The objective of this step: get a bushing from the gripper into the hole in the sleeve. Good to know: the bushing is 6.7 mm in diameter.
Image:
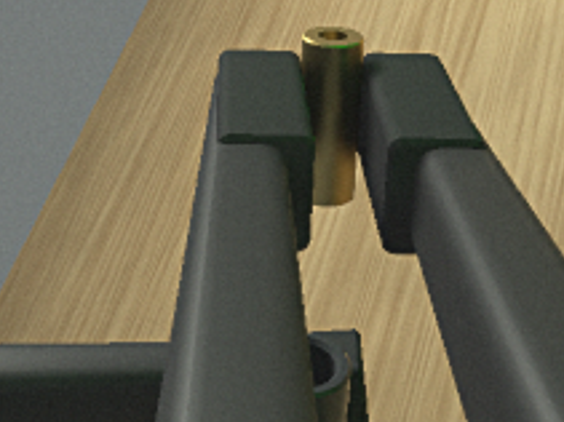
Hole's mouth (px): [302, 360]
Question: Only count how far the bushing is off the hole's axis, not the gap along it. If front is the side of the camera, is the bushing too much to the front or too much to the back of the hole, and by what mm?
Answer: Too much to the back, 8.2 mm.
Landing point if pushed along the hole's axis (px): [312, 316]
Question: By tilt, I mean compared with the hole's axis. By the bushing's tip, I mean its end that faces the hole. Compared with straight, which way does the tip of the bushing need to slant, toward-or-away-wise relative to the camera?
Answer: Away from the camera
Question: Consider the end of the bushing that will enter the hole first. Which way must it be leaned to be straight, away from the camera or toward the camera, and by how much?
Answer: Away from the camera, 4°
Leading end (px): [324, 192]
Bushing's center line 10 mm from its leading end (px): [329, 110]
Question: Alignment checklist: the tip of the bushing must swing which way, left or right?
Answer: left
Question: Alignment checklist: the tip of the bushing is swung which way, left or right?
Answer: right
